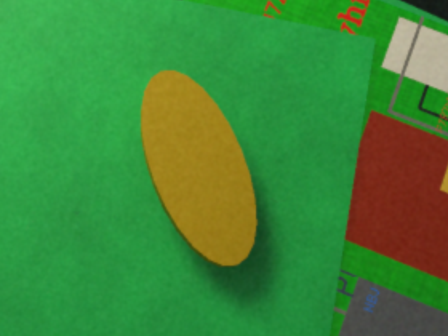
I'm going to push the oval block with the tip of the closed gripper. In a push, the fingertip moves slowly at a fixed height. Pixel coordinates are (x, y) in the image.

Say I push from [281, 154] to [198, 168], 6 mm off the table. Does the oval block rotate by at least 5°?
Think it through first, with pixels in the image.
In the image, it goes mostly left.
The center of mass is at [196, 168].
The push's line passes through the center of mass.
Pushing left, through the center of mass, slides it with almost no turn.
Answer: No
